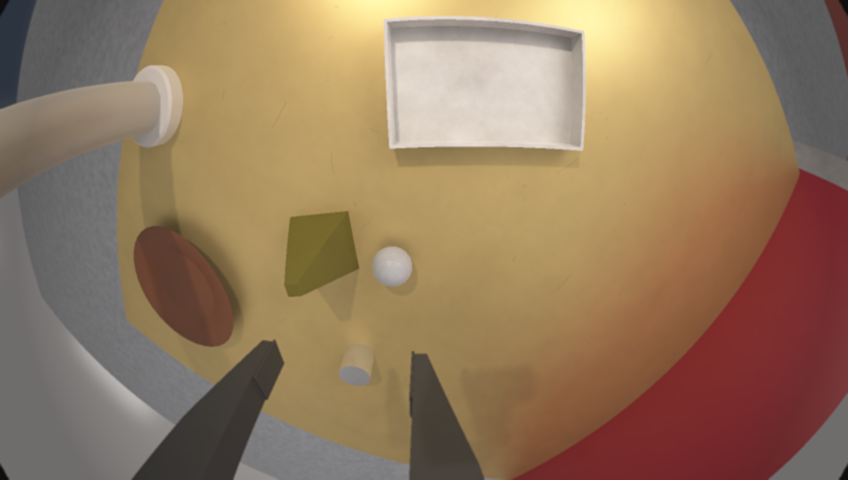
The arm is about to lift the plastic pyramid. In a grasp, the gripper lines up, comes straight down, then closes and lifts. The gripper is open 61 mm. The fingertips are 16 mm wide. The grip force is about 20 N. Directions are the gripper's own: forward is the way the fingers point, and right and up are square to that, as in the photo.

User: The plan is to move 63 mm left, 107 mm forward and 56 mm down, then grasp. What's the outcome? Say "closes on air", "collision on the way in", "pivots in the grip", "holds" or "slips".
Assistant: closes on air

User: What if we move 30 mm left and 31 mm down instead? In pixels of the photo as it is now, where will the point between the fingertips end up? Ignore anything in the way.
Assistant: (298, 392)

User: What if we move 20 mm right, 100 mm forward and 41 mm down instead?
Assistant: (403, 301)

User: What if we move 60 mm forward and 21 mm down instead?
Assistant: (368, 312)

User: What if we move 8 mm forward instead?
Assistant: (346, 346)

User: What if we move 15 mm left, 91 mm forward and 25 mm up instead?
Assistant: (348, 226)

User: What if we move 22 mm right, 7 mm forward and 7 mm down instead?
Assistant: (394, 361)

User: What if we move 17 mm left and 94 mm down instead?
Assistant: (341, 446)

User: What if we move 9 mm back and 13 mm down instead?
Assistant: (342, 391)
